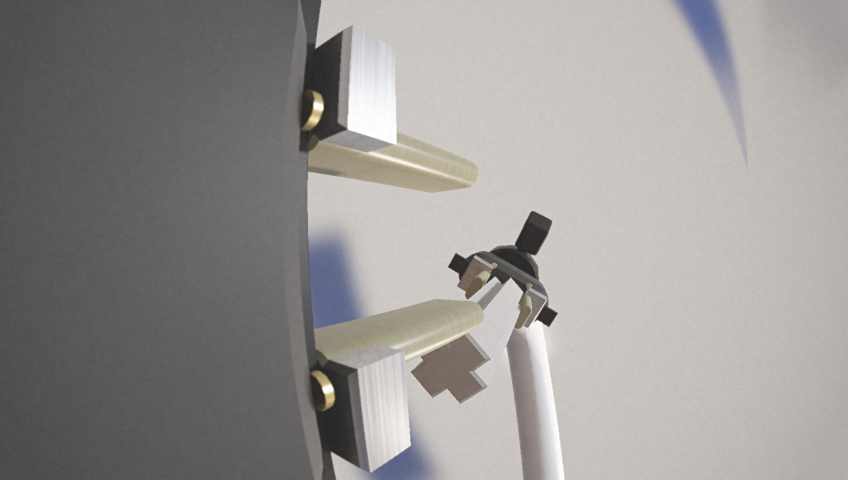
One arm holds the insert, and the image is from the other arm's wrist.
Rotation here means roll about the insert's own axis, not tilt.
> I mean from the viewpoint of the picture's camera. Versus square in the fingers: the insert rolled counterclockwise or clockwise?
Clockwise
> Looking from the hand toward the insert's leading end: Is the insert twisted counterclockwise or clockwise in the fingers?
Counterclockwise
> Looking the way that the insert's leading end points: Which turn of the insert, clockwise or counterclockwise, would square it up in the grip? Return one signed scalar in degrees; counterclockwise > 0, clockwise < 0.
-19
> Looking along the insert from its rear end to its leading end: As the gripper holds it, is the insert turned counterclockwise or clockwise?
Counterclockwise
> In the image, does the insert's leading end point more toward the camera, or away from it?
Toward
